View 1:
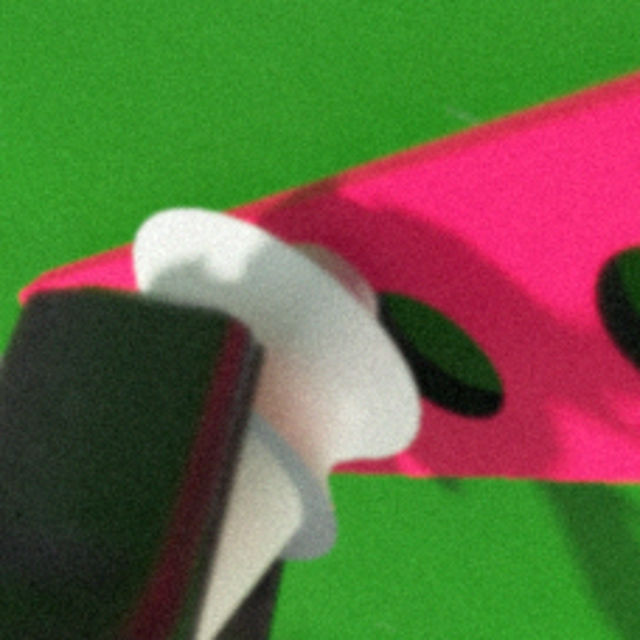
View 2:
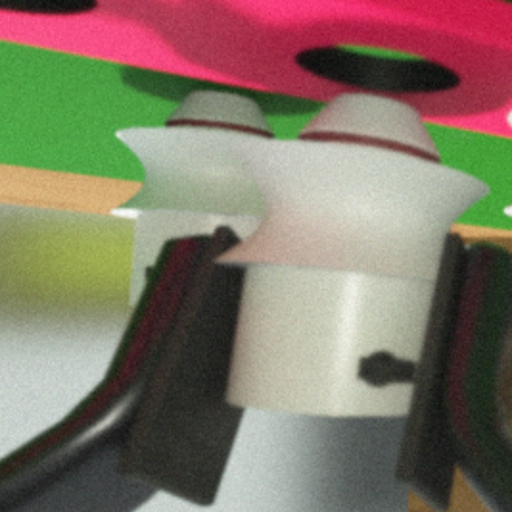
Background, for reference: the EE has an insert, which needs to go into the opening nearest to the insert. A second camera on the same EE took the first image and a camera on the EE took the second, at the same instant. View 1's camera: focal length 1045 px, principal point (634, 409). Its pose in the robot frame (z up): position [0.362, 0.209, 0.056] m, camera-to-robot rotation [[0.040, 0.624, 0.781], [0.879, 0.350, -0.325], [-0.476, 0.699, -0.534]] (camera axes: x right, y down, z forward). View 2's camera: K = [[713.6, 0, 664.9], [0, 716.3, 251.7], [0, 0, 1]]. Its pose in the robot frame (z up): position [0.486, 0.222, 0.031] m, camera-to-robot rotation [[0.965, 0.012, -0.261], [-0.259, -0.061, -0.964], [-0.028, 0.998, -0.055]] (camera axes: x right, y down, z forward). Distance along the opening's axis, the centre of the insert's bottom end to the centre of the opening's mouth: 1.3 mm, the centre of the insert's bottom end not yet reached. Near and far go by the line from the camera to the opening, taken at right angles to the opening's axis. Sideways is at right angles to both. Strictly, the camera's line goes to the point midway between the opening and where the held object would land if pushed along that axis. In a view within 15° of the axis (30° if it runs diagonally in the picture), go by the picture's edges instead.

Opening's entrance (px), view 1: (431, 358)
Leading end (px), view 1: (330, 286)
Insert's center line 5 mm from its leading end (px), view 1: (298, 321)
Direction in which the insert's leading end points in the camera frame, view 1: [0.40, -0.70, 0.59]
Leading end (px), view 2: (377, 108)
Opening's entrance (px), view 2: (381, 72)
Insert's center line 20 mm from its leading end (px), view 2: (354, 271)
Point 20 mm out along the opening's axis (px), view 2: (371, 258)
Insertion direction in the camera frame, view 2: [0.03, -1.00, 0.06]
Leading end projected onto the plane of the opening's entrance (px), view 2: (378, 97)
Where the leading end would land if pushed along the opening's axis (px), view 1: (339, 277)
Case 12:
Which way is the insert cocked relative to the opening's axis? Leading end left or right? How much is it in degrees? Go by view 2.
5° right
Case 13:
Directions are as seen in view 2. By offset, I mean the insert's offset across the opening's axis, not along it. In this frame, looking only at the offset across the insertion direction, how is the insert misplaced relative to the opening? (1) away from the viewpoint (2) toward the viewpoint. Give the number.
1
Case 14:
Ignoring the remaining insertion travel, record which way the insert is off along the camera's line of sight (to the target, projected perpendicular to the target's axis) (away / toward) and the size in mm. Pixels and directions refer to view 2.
Away, 11.3 mm
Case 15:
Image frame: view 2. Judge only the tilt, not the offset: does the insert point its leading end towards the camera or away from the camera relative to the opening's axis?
Away
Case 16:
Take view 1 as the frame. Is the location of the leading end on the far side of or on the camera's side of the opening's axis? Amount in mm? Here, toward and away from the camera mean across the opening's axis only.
0.0 mm
